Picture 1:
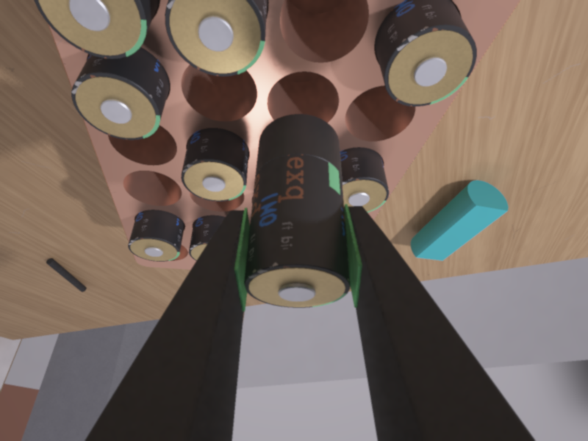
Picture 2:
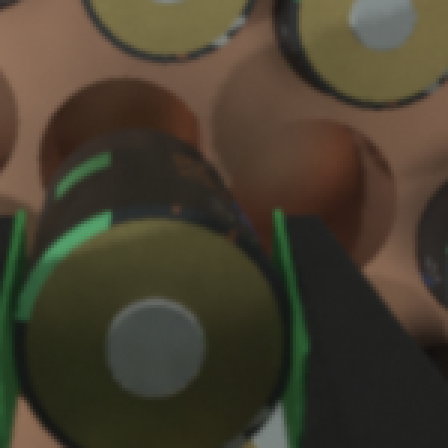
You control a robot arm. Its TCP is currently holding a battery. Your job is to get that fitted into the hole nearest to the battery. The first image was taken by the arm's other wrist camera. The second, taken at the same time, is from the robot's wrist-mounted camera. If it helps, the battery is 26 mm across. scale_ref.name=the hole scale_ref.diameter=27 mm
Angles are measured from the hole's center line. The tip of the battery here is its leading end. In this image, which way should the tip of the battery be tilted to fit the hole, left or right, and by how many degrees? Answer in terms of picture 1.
Left, 2 degrees
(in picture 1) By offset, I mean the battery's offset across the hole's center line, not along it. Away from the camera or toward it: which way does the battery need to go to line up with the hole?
away
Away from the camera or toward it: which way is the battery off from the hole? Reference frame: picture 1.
toward
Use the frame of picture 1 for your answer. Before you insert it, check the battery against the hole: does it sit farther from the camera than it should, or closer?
Closer
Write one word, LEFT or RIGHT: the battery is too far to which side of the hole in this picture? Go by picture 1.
LEFT
